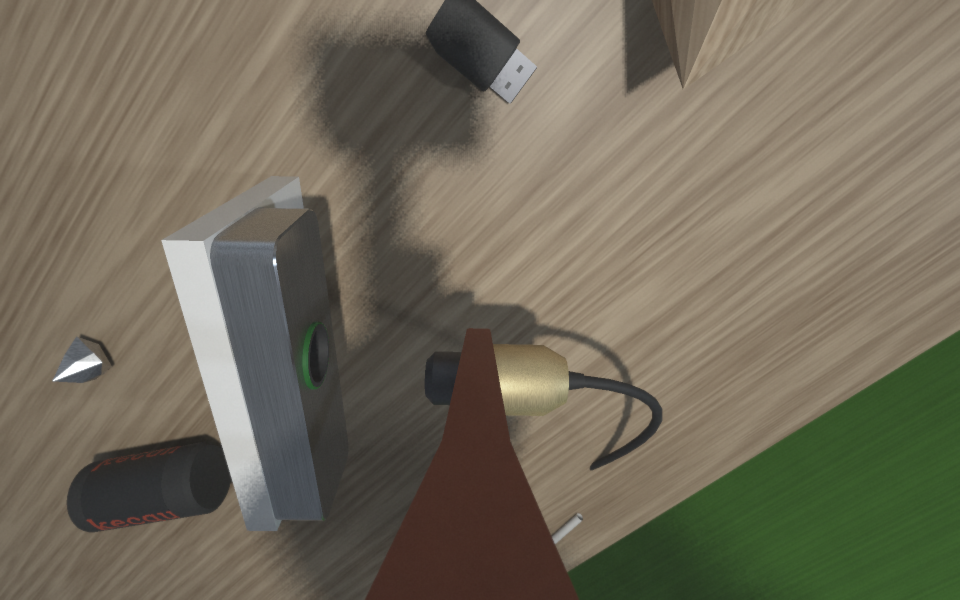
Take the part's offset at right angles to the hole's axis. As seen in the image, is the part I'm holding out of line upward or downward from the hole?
downward
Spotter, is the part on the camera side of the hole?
No
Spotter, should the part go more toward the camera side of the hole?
Yes
